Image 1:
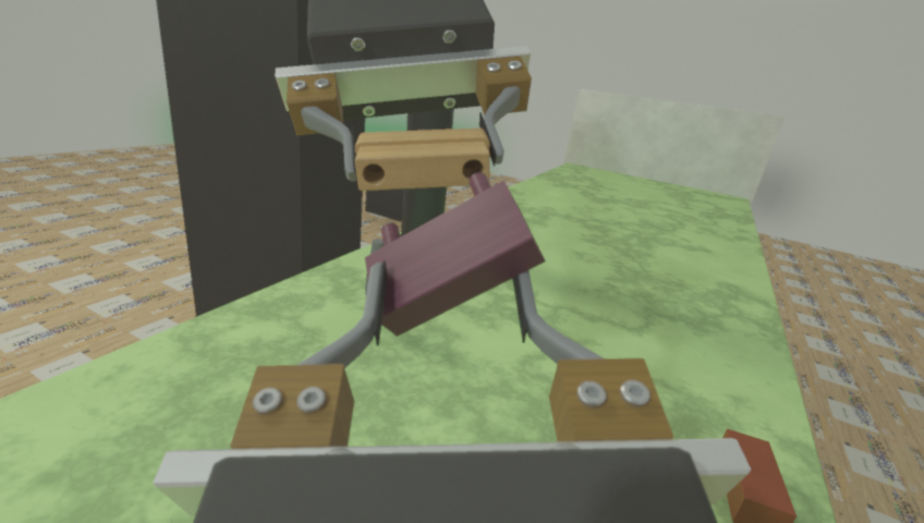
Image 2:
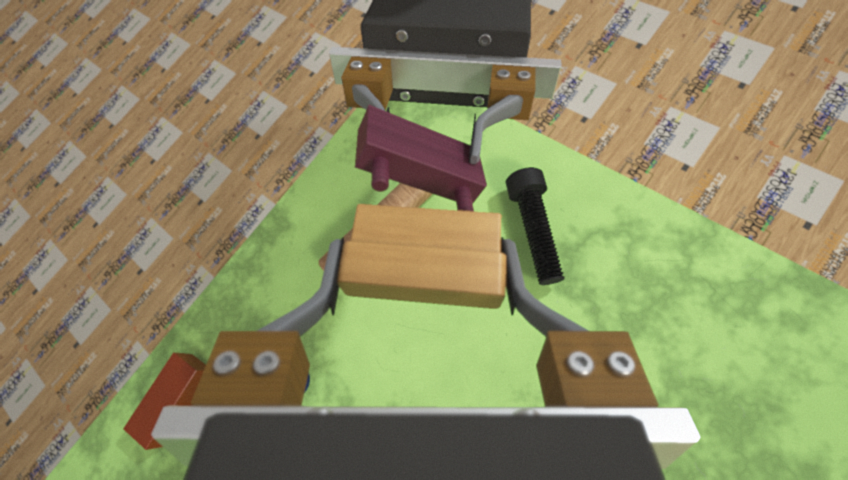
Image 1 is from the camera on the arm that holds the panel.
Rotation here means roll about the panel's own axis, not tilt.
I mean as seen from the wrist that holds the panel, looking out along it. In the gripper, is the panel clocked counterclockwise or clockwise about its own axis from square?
Counterclockwise
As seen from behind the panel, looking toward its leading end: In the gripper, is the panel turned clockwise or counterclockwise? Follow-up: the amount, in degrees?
Counterclockwise, 27°
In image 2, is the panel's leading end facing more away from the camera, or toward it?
Toward
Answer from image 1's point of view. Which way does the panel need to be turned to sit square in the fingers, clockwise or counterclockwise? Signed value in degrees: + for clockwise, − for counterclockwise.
27
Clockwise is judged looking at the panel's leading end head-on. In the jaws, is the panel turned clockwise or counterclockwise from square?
Clockwise
